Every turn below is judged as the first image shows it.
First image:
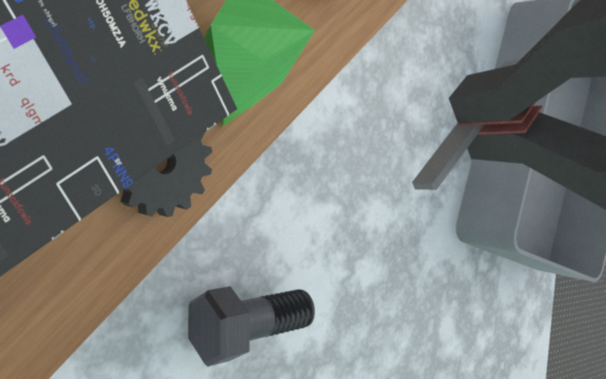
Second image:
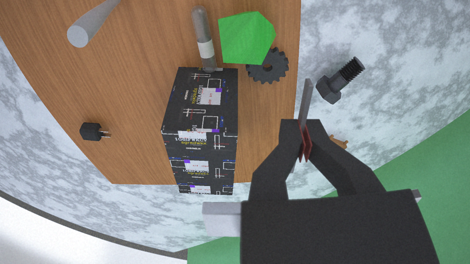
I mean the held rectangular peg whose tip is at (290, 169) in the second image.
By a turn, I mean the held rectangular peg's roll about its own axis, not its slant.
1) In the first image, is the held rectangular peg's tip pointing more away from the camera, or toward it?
toward
